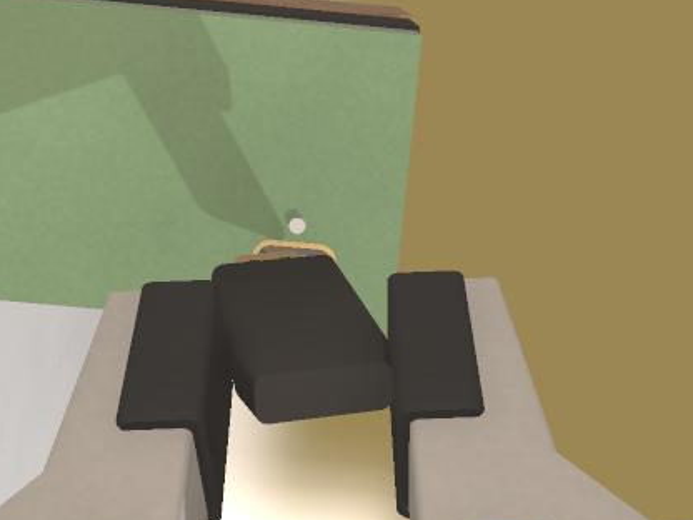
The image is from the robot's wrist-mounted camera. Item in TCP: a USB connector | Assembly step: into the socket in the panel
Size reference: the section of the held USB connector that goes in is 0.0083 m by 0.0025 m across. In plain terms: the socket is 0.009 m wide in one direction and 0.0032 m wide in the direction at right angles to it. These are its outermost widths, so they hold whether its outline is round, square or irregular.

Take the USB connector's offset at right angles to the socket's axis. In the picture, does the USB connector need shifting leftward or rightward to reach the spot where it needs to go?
It needs shifting rightward.
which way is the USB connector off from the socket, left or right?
left
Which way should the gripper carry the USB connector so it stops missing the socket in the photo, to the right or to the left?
It should carry it to the right.
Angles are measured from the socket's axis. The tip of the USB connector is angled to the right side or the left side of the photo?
It is angled to the left side.
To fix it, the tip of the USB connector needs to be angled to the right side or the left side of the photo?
It needs to be angled to the right side.
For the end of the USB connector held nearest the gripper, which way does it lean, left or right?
right
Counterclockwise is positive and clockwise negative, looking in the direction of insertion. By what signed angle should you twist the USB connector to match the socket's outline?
-8°
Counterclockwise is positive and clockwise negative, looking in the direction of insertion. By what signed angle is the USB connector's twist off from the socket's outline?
+8°
